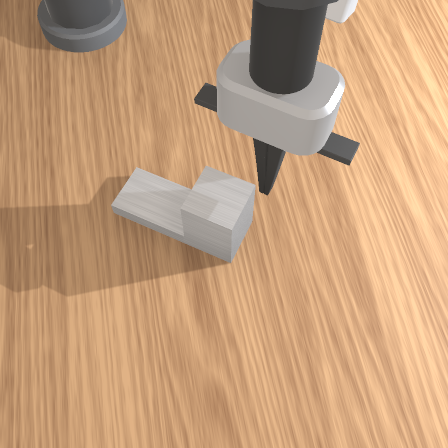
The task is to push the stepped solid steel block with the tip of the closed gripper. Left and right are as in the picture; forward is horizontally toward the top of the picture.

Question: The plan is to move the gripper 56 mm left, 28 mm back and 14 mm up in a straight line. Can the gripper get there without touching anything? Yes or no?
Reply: No
